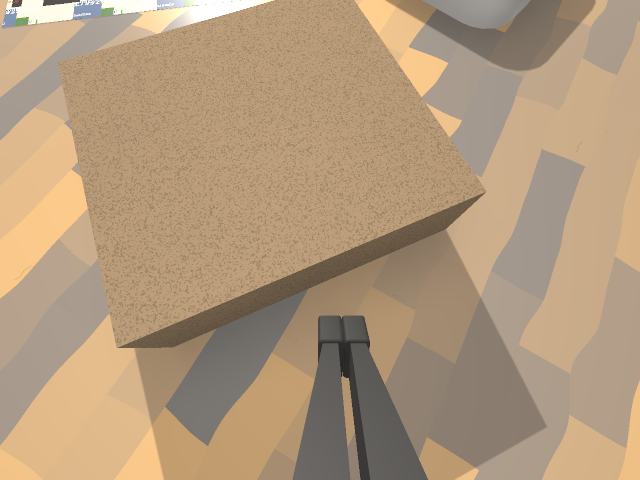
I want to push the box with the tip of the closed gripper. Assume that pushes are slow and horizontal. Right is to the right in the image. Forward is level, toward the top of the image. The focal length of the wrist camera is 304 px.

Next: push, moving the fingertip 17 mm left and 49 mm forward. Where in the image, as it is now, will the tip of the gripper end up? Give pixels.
(302, 227)

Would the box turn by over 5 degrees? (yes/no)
no
